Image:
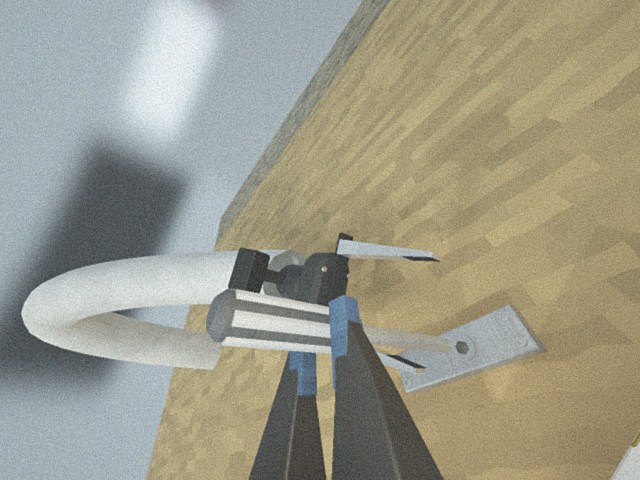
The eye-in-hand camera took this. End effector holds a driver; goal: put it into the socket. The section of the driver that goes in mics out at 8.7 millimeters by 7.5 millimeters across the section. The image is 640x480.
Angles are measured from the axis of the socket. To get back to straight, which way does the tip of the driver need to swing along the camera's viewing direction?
Away from the camera
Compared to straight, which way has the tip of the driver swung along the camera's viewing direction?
Toward the camera
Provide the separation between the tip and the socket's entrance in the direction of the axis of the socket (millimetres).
28.6 mm
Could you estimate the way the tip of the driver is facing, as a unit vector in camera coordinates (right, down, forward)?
[0.82, 0.29, 0.50]
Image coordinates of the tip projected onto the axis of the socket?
(438, 341)
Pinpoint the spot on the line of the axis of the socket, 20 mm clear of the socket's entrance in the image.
(446, 343)
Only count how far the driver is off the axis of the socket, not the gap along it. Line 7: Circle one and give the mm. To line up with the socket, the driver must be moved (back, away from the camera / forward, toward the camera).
Back, away from the camera, 4.4 mm
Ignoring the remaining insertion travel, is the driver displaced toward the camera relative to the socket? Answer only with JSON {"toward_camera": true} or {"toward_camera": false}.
{"toward_camera": true}
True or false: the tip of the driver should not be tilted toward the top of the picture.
True
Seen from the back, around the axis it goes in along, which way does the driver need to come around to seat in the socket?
Counterclockwise
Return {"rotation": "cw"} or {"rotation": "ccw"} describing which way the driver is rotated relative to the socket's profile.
{"rotation": "cw"}
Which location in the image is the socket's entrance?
(461, 347)
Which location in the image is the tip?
(445, 345)
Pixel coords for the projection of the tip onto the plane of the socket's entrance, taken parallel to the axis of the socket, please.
(468, 350)
